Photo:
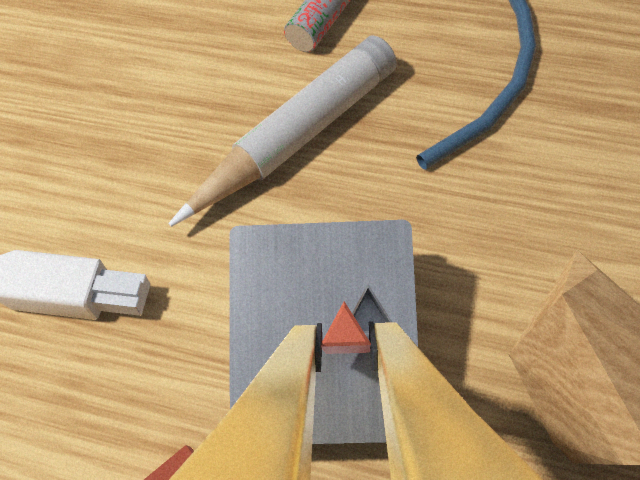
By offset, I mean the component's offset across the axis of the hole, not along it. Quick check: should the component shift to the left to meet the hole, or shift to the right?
It should shift to the right.
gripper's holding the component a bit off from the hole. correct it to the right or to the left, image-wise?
to the right
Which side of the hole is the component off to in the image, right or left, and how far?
Left, 6.0 mm
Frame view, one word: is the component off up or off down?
down
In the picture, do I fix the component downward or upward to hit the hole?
Fix it upward in the picture.
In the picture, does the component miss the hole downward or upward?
It misses downward in the picture.
